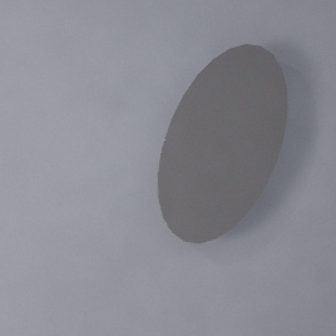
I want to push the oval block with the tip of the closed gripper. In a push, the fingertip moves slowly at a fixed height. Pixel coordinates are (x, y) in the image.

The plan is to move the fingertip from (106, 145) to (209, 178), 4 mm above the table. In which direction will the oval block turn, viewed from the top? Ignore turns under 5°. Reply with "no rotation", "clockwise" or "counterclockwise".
counterclockwise
